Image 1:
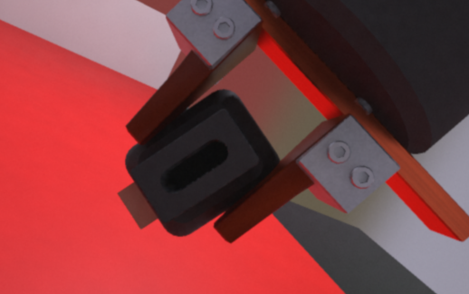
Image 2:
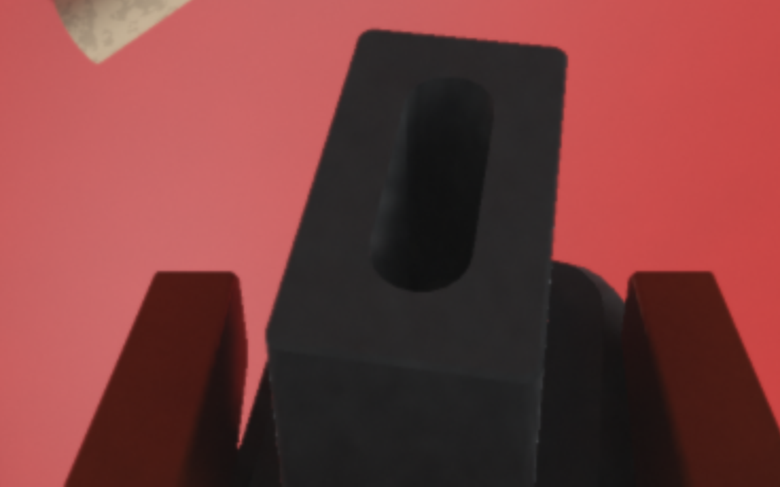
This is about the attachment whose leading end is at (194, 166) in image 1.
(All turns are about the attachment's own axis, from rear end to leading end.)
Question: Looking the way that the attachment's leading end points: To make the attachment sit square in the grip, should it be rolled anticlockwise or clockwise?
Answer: Clockwise

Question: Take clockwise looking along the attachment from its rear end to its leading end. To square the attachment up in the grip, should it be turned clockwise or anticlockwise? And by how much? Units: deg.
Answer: Clockwise, 9°

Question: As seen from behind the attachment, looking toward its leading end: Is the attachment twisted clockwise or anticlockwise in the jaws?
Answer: Anticlockwise

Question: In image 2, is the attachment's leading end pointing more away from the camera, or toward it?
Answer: Toward

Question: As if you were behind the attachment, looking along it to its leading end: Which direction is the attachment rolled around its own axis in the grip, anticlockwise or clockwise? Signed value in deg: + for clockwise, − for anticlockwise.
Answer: -9
